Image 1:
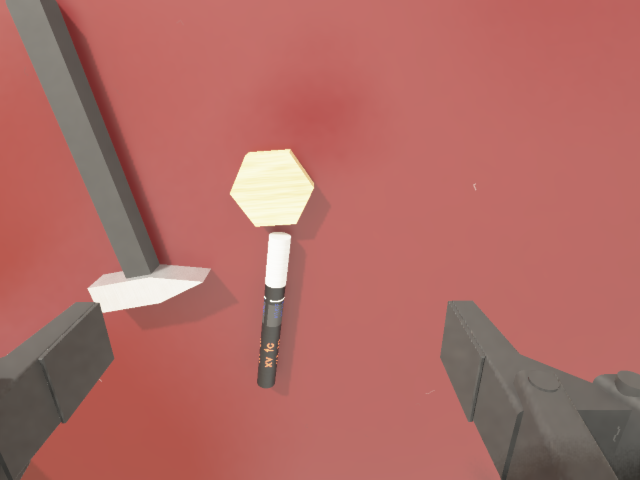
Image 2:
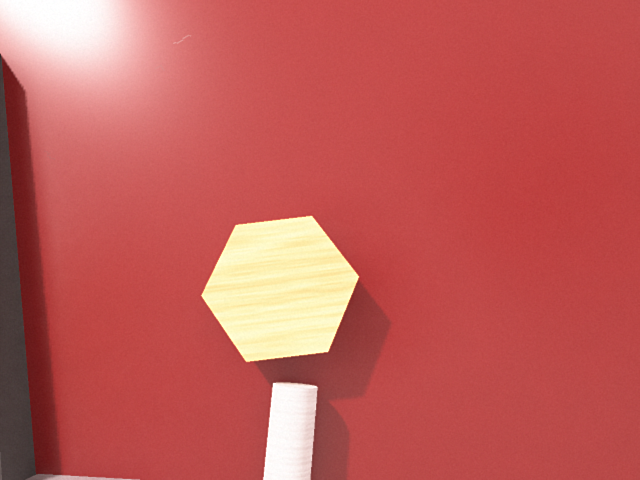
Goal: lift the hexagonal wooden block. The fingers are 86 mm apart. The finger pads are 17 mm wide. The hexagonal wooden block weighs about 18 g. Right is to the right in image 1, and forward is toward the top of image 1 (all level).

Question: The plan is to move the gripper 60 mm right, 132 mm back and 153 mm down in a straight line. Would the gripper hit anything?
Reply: No.
